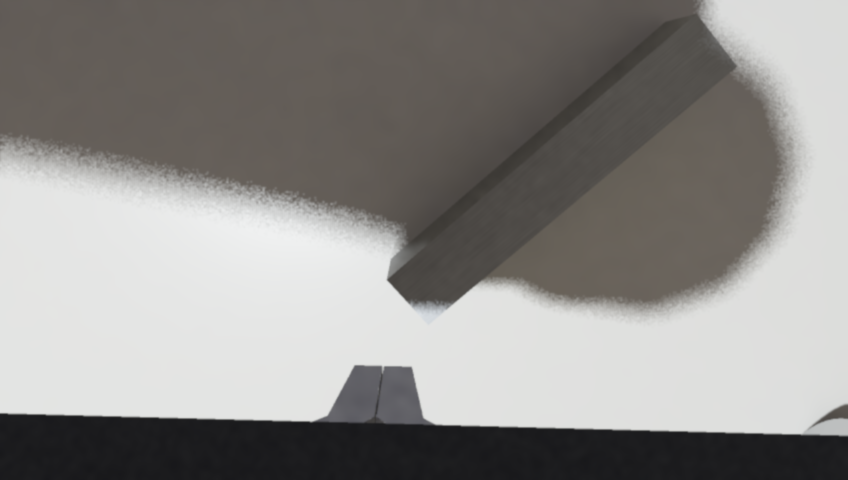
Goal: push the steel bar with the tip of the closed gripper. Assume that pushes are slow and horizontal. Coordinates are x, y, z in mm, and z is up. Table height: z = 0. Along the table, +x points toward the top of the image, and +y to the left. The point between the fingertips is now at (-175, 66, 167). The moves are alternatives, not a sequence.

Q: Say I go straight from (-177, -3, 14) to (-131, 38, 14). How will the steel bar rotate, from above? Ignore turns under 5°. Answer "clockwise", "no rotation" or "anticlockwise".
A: clockwise

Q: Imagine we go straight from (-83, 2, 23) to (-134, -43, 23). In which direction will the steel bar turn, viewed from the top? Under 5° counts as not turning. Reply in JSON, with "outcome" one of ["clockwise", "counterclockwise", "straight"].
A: {"outcome": "clockwise"}

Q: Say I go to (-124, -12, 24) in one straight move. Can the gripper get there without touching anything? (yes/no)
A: no
